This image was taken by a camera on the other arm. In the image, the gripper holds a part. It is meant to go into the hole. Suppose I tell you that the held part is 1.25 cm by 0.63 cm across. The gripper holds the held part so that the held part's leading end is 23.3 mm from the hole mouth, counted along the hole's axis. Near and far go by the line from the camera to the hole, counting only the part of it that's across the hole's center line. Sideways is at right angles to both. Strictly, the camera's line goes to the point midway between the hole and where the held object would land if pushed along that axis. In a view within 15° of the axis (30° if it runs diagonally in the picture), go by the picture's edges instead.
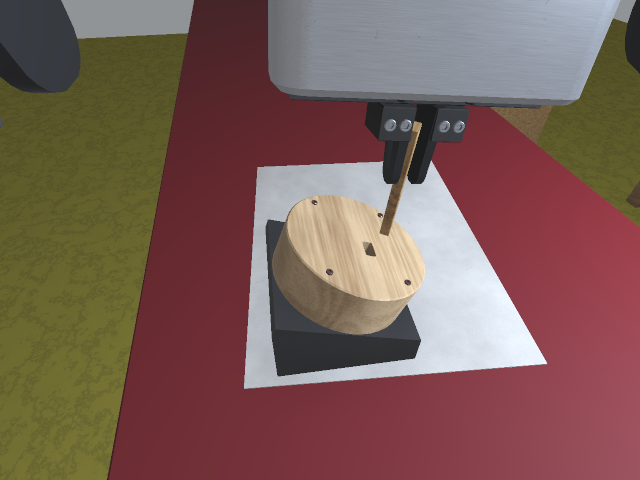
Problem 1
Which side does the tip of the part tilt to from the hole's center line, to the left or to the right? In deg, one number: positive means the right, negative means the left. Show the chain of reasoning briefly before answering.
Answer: Tip at [385, 229]
50 mm back along its center line: [404, 163]
If it were straight, that would be at [423, 165]
The difference has a component of 17.7 px to the left
At about 1.75 px/mm, that's 17.7 / 1.75 = 10.1 mm
Its rear end leans asin(10.1 / 50) = 12° that way, so its tip points to the right
So: 12
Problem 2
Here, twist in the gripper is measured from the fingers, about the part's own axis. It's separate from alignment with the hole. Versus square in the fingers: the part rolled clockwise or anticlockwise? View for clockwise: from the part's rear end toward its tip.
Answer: Clockwise
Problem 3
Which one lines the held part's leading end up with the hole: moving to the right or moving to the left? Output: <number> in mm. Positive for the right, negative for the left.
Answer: -3.1
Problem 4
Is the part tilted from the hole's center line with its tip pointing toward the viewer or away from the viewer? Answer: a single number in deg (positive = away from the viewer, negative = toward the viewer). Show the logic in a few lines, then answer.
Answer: If it were straight, the part would be seen about 58° from end-on
It's seen about 51° from end-on
Its rear end leans 58 - 51 = 7° toward the viewer, so its tip points away from the viewer
So: 7
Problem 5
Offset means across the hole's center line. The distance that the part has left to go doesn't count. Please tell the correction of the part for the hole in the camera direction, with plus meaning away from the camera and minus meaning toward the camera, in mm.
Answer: +3.7 mm
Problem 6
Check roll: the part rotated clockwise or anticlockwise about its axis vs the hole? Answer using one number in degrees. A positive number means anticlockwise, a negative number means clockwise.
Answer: -28
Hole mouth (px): [369, 248]
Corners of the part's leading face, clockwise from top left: [383, 222], [392, 225], [388, 236], [379, 233]
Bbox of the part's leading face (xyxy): [379, 222, 392, 236]
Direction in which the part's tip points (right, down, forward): [-0.09, 0.74, 0.67]
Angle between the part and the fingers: 10 degrees
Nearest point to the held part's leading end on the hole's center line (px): [383, 224]
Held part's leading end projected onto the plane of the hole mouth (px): [371, 253]
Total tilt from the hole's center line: 14 degrees
